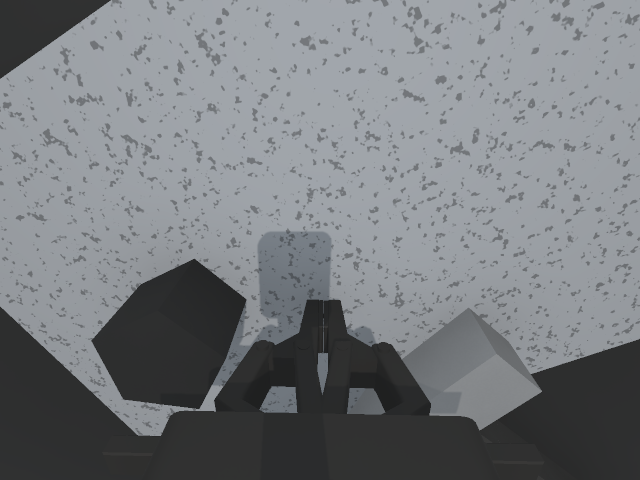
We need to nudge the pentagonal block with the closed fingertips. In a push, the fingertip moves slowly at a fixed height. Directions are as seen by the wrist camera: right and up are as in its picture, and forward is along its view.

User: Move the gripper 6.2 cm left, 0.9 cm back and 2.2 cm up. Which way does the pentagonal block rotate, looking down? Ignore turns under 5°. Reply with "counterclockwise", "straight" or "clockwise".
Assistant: counterclockwise
